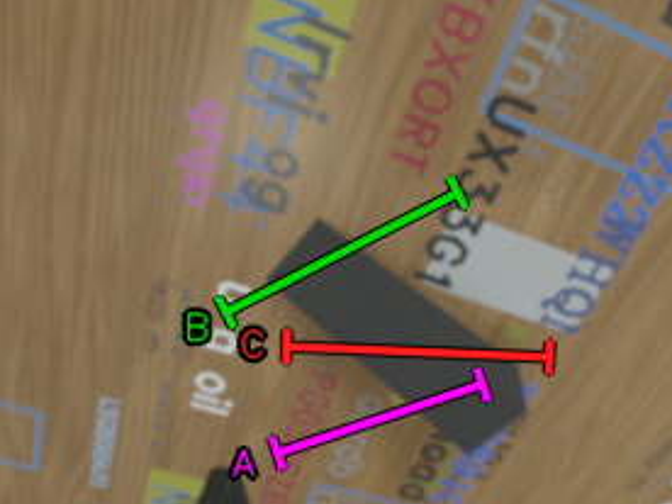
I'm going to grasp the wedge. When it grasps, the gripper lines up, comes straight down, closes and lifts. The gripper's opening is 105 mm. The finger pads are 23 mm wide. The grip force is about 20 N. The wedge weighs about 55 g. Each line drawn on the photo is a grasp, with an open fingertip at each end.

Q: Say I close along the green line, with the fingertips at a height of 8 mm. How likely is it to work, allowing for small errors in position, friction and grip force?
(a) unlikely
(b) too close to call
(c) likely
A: a
